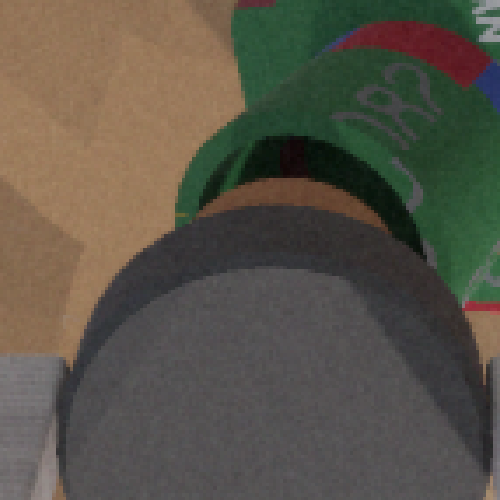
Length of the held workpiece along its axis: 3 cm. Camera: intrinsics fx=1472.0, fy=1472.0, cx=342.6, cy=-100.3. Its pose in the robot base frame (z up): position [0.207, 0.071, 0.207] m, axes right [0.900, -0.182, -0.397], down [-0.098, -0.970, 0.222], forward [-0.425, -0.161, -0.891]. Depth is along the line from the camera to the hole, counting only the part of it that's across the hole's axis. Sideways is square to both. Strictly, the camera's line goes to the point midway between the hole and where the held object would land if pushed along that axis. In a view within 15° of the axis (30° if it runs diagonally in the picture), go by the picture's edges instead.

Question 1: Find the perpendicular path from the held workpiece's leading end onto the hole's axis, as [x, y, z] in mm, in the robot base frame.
[0.3, 1.4, 0.0]
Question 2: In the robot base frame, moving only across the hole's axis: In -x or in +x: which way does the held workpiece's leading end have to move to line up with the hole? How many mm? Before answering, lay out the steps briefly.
Move right ≈ -0.9 mm, along [0.64, -0.77, 0.00]
Move away from the camera ≈ -1.2 mm, along [-0.77, -0.64, 0.00]
x: -0.9 × 0.64 + -1.2 × -0.77 = 0.3 mm
So: +x, 0.3 mm
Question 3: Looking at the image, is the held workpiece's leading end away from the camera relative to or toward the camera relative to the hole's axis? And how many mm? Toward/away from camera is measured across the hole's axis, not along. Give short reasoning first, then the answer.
Leading end at [286, 289], hole at [307, 255]
Gap along the axis ≈ 5.3 mm
Pushed straight in, it lands at [307, 267]
Its miss has a component of 8.7 px away from the camera
Scale that way ≈ 7.35 px/mm
Offset = 8.7 / 7.35 = 1.2 mm
So: Away, 1.2 mm
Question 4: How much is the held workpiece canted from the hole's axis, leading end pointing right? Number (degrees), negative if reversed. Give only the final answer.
-18
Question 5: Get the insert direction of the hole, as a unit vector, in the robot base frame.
[0.00, 0.00, -1.00]
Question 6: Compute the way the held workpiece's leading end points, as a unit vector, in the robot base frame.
[-0.39, 0.07, -0.92]
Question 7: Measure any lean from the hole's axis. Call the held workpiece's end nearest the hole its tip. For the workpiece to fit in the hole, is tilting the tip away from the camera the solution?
No
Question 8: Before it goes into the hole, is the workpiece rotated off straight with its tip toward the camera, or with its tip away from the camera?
It's rotated with its tip away from the camera.
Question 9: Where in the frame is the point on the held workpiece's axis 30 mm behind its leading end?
[274, 456]
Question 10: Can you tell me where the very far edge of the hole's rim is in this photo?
[238, 328]
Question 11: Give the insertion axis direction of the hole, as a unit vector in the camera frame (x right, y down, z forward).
[0.40, -0.22, 0.89]
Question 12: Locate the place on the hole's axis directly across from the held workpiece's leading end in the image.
[287, 276]
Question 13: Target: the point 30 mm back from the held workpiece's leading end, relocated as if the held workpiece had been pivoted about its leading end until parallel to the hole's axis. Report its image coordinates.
[143, 441]
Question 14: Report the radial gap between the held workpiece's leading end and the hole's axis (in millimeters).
1.5 mm
